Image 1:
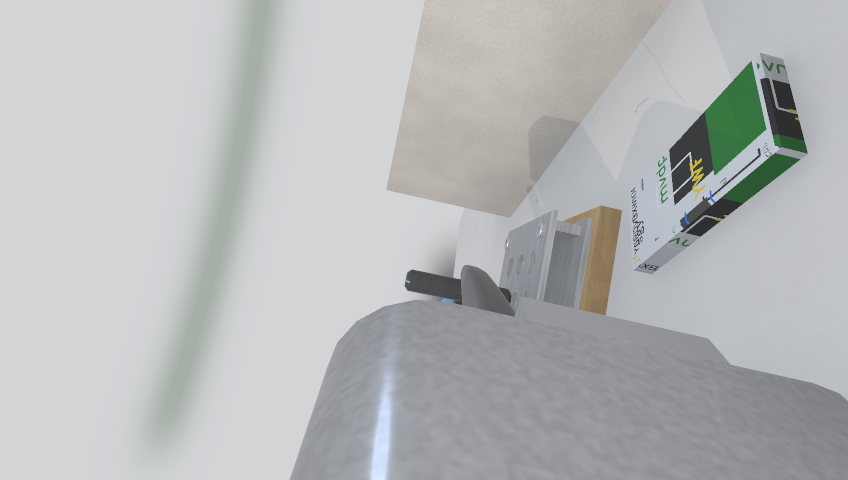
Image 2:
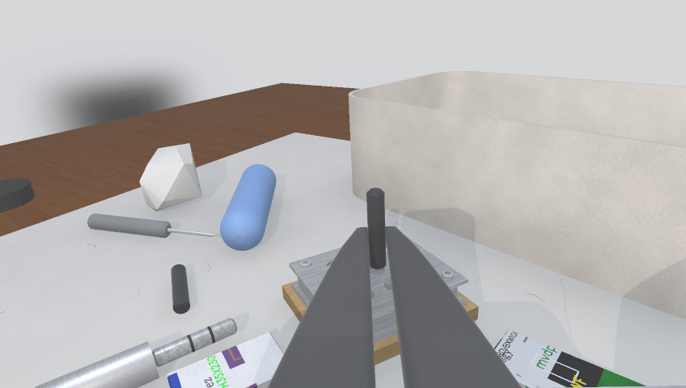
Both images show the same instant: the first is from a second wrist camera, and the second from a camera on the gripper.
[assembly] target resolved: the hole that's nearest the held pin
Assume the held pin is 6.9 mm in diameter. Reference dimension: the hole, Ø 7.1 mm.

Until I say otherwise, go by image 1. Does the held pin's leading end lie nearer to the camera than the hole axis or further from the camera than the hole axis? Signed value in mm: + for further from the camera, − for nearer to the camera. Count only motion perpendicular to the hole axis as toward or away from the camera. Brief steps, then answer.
Image 1: tip at [509, 300], hole at [513, 302]
Image 2: tip at [377, 266], hole at [376, 269]
Let g be the gap along the axis, d the offset away from image 1's camera, and s the offset downward in image 1
s ≈ -0.6 mm
In image 1 it looks 1.4 mm out along the axis: 0.97 g + 0.26 d = 1.4
In image 2 it looks 0.7 mm across the axis (right is positive): -0.46 d - 0.89 s = 0.7
Solving: g = 1.5 mm, d = -0.4 mm
=> -0.4
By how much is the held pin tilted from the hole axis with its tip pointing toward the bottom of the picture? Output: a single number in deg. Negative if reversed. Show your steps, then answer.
Tip at [509, 300]
30 mm back along its center line: [417, 281]
If it were straight, that would be at [417, 280]
The difference has a component of 1.0 px toward the bottom of the picture
At about 3.2 px/mm, that's 1.0 / 3.2 = 0.3 mm
Its back end leans asin(0.3 / 30) = 1° that way, so its tip points toward the top of the picture
=> -1
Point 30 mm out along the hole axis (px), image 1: [421, 283]
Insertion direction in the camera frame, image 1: [0.97, 0.21, 0.09]
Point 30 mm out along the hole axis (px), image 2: [374, 202]
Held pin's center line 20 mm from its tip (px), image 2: [376, 222]
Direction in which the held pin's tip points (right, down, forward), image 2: [0.06, 0.92, 0.39]
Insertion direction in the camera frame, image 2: [0.05, 0.92, 0.39]
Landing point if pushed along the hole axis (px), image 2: [377, 269]
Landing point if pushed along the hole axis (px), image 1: [513, 301]
